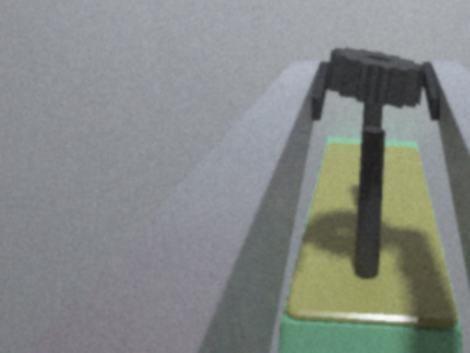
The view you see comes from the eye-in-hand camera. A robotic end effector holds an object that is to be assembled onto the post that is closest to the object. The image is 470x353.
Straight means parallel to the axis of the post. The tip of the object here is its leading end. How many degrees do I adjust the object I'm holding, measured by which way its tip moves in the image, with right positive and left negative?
7°
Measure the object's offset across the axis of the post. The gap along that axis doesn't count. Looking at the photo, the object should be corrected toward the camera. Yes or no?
No
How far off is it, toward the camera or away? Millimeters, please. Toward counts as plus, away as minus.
+5.8 mm
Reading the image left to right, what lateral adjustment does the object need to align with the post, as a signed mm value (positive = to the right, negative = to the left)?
+0.8 mm
